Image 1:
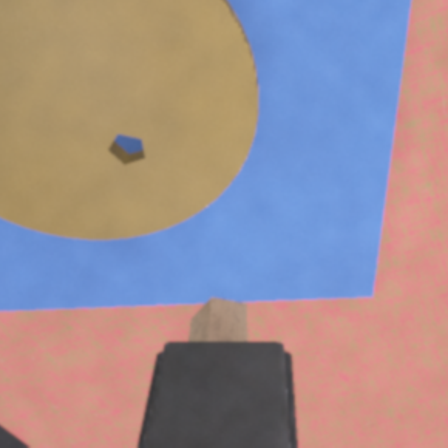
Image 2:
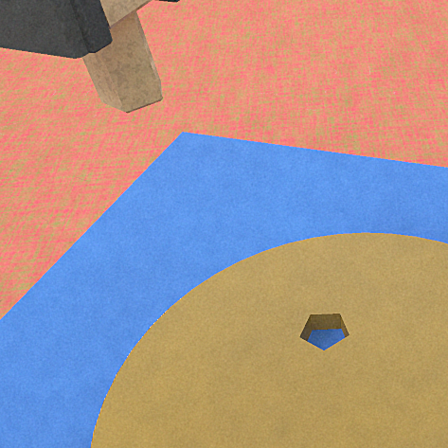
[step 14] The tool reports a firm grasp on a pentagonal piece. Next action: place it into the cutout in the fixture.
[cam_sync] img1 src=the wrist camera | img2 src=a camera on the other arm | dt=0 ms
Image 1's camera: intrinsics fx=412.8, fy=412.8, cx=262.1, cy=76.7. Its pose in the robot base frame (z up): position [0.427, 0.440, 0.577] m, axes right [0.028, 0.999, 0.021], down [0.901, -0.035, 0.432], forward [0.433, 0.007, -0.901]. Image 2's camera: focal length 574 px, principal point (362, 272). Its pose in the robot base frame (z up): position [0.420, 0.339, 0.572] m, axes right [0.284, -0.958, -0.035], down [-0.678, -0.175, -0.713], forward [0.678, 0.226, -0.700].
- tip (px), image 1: (222, 314)
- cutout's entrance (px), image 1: (127, 149)
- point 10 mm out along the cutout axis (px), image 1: (120, 165)
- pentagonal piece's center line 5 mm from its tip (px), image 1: (221, 333)
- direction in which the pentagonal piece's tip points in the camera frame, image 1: [-0.05, -0.40, 0.91]
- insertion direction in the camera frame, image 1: [-0.02, -0.43, 0.90]
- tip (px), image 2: (136, 98)
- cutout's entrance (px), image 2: (324, 329)
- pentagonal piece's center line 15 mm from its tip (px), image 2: (111, 35)
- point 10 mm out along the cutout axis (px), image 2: (321, 307)
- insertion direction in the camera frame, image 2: [0.03, 0.71, 0.70]
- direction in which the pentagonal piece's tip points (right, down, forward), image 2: [0.07, 0.70, 0.71]
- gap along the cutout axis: 68.9 mm
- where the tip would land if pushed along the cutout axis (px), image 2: (203, 297)
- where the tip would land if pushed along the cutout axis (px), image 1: (233, 151)
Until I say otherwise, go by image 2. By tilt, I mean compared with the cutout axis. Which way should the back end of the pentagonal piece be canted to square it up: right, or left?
It should be canted right.
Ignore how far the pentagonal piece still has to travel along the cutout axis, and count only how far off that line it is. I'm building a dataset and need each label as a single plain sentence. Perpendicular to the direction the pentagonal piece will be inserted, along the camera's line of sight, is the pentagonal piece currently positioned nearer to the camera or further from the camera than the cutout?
It is positioned further from the camera.
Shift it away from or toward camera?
Toward
